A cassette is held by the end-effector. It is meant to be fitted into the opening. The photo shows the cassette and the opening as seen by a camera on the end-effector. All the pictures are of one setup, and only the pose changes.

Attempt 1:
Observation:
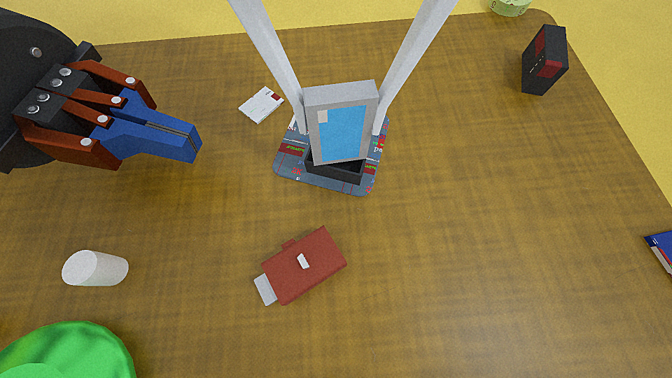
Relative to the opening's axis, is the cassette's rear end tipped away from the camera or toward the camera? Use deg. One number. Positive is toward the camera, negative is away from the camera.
0
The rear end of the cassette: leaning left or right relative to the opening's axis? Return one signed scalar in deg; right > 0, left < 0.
1
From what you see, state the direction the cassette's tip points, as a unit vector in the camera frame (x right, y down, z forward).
[0.00, 0.40, 0.92]

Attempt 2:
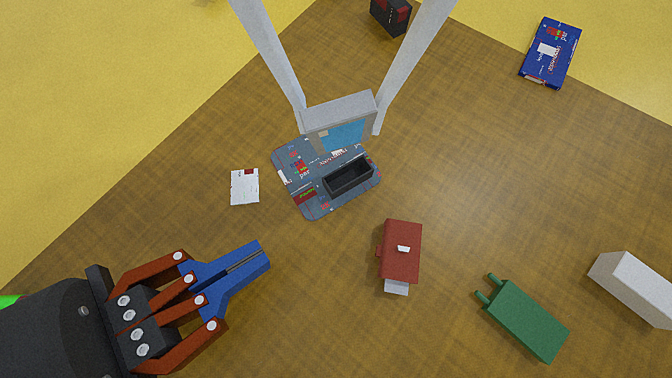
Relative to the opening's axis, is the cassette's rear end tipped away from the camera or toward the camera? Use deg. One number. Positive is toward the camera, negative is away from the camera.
16
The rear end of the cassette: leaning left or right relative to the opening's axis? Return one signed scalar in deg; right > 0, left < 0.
-1
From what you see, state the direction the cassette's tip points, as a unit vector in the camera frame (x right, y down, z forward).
[0.04, 0.05, 1.00]

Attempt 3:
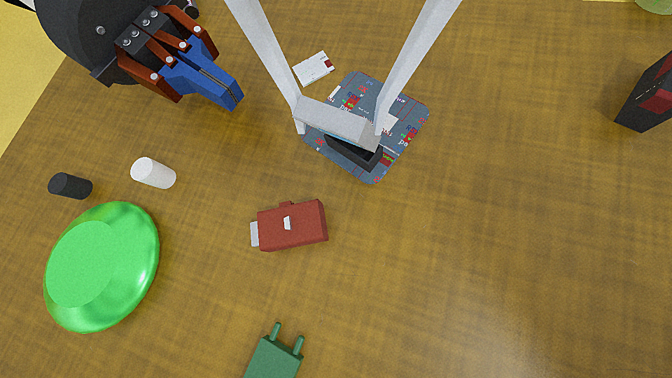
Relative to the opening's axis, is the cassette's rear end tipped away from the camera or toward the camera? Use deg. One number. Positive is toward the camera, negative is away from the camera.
18
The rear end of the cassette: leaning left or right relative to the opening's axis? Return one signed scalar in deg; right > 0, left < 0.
-10
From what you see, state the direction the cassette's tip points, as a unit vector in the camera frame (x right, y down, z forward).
[0.28, -0.05, 0.96]

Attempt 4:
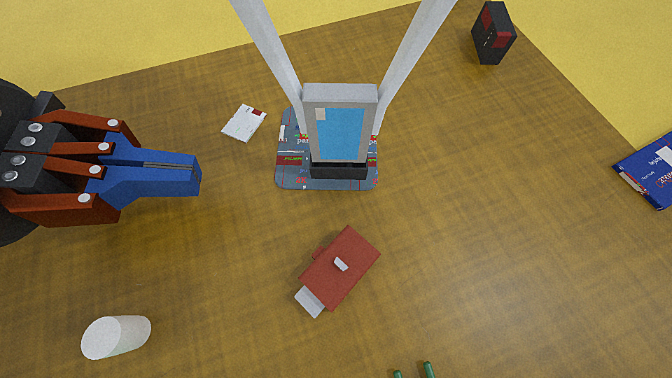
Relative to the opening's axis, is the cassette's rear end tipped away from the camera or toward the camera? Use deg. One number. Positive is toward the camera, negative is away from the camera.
0
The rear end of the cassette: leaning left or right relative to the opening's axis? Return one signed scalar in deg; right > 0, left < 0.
0
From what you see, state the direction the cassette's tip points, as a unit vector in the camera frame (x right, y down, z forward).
[0.00, 0.40, 0.92]

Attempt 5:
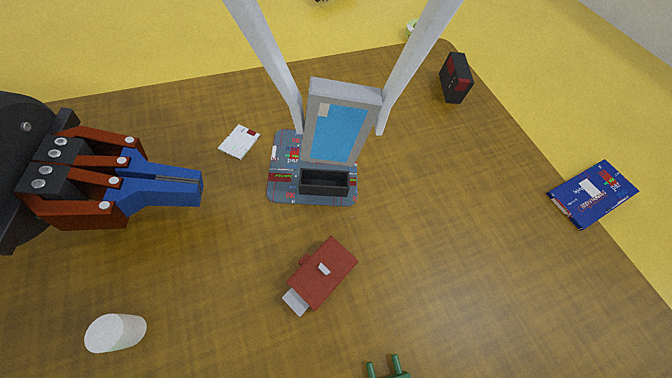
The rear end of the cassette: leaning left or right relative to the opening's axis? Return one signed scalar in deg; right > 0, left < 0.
6
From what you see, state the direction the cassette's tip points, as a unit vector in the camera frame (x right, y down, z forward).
[-0.19, 0.44, 0.88]

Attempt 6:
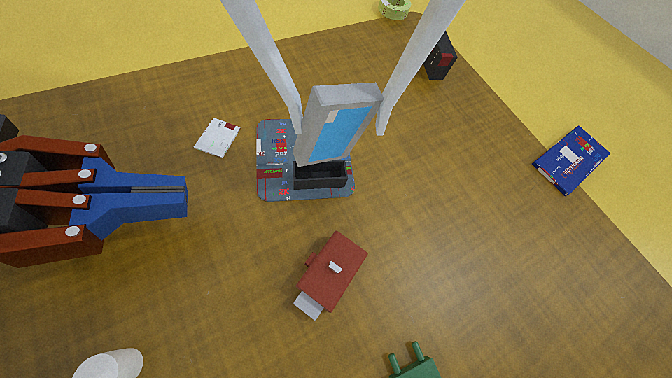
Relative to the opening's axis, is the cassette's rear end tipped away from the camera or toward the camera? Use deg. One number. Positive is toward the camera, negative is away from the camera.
-2
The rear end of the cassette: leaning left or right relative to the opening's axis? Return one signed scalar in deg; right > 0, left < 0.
9
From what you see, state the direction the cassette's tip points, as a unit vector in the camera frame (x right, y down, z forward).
[-0.31, 0.41, 0.86]

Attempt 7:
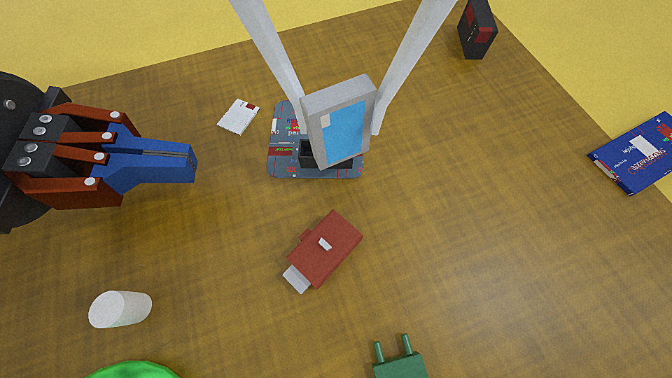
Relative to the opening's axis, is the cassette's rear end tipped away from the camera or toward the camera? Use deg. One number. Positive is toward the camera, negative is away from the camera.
1
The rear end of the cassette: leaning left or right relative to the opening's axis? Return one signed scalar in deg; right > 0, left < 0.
-2
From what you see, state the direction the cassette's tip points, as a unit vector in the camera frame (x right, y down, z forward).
[0.05, 0.38, 0.93]

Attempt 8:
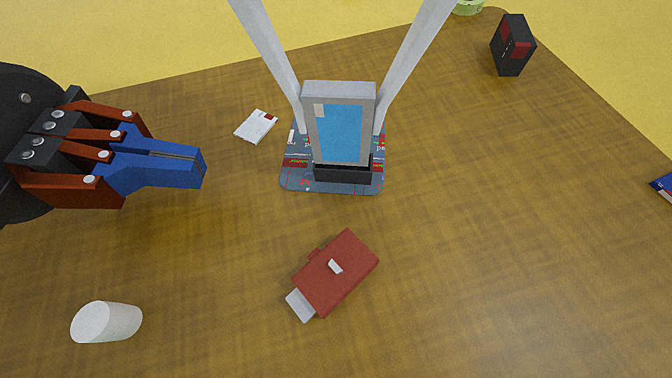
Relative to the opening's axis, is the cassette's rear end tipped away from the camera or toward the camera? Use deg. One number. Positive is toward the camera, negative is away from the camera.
0
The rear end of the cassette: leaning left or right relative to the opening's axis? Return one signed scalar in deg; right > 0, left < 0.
0
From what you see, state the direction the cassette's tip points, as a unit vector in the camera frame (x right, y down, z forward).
[0.05, 0.47, 0.88]
